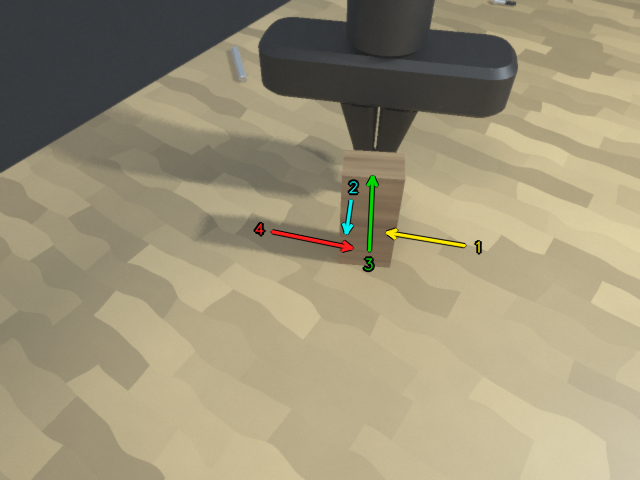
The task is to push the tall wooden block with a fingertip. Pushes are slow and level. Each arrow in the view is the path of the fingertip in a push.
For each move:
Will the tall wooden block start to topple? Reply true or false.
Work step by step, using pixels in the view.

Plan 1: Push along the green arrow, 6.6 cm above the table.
Center of mass: [368, 212]
Path: [369, 250] to [372, 177]
The push is 6.6 cm up, and the edge of the base is 1.1 cm past the center of mass.
Tipping takes table friction over about 0.2, and most tables have more.
Answer: true
